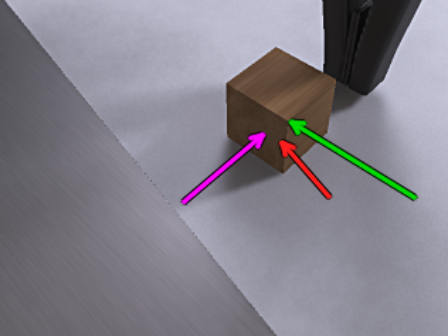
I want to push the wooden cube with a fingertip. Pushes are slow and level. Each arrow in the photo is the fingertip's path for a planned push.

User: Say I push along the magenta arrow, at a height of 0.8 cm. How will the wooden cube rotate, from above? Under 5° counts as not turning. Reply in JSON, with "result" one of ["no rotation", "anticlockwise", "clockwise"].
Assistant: {"result": "no rotation"}
